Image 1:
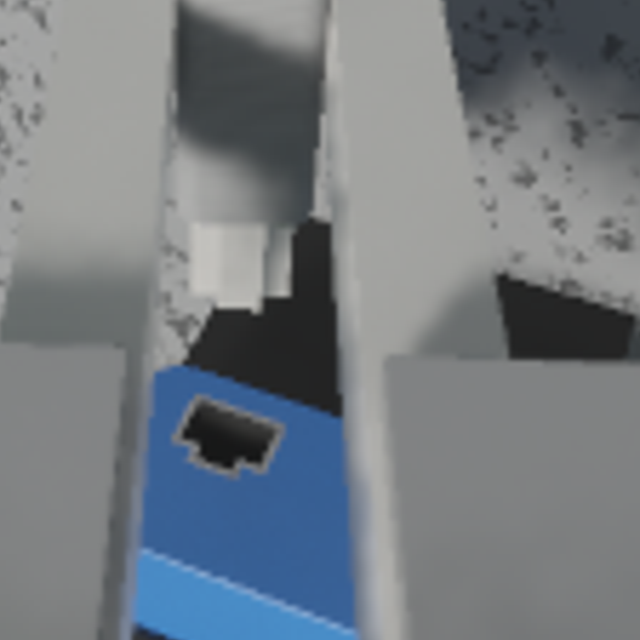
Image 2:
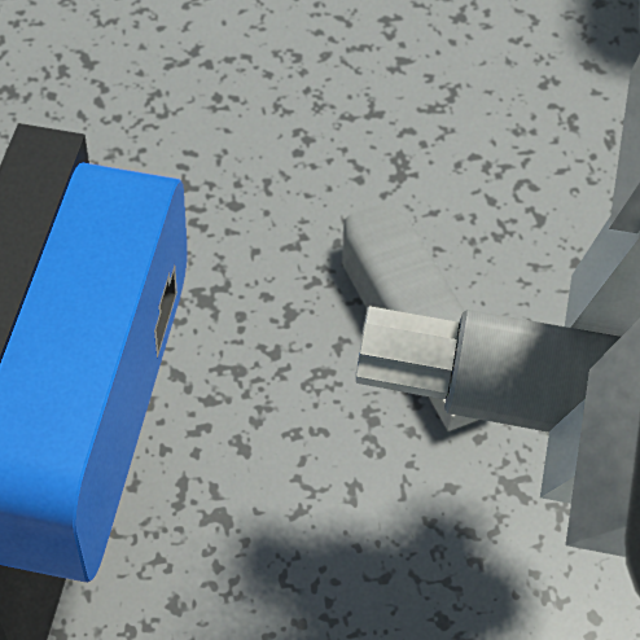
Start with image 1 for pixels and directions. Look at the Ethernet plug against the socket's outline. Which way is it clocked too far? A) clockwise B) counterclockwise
B
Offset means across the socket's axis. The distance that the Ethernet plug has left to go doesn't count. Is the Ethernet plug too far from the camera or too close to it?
Too close to the camera, by 3.1 mm.
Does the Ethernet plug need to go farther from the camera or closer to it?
Farther from the camera, by 3.1 mm.
